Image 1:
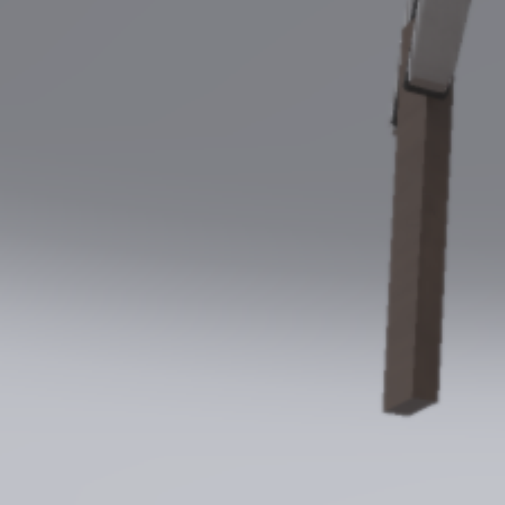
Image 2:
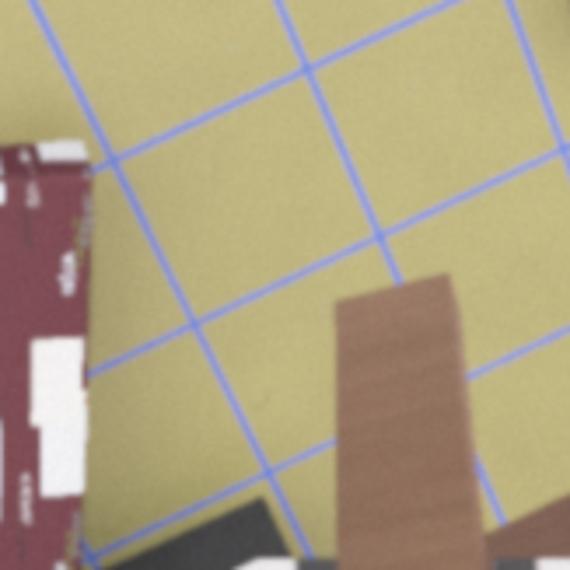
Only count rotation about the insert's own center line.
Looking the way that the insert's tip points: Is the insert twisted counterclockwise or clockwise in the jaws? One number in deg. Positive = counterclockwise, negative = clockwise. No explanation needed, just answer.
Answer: 16
